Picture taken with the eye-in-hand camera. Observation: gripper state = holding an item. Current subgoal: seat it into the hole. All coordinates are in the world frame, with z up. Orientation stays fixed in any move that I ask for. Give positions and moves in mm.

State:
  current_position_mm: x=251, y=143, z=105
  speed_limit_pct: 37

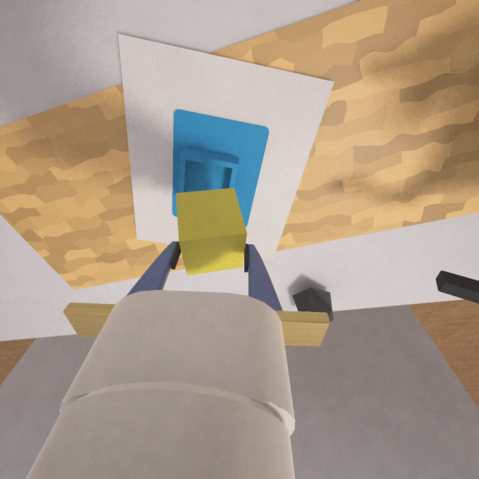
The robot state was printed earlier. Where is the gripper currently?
x=251, y=143, z=105
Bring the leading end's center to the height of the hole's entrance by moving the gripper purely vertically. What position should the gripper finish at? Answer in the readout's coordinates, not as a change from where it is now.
x=251, y=143, z=58
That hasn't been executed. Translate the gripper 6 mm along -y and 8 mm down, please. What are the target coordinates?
x=251, y=137, z=97
